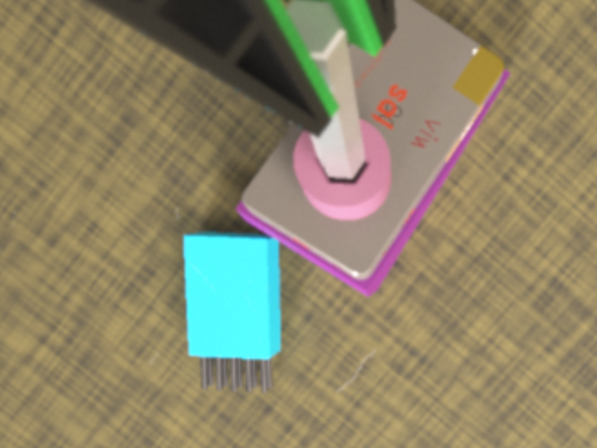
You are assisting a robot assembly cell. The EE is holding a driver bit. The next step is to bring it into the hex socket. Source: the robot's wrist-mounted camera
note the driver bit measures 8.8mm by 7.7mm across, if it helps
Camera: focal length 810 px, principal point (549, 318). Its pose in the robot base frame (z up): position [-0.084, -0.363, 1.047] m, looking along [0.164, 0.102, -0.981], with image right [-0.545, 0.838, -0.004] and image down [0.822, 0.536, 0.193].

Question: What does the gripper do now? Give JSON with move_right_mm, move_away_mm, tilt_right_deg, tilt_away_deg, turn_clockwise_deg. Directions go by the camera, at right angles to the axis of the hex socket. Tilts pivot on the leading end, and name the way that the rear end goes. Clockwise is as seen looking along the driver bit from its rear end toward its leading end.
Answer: {"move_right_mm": 0.0, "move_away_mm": 0.0, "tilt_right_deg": 0, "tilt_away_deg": 0, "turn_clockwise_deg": 0}
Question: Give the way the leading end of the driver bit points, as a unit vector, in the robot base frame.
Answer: [0.33, 0.00, -0.94]
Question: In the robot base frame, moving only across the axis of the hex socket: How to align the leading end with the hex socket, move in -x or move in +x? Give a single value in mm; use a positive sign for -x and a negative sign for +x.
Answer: 0
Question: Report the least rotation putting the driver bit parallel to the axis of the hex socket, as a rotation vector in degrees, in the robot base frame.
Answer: [0, 0, 0]
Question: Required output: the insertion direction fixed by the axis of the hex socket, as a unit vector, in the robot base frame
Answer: [0.33, 0.00, -0.94]
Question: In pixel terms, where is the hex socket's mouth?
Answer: (342, 160)
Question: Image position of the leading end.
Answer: (341, 158)
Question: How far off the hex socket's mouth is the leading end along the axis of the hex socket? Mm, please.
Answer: 1 mm
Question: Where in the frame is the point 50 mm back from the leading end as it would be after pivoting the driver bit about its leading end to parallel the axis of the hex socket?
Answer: (314, 49)
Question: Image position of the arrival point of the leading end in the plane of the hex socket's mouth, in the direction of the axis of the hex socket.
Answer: (342, 160)
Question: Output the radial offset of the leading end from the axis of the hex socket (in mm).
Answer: 0 mm
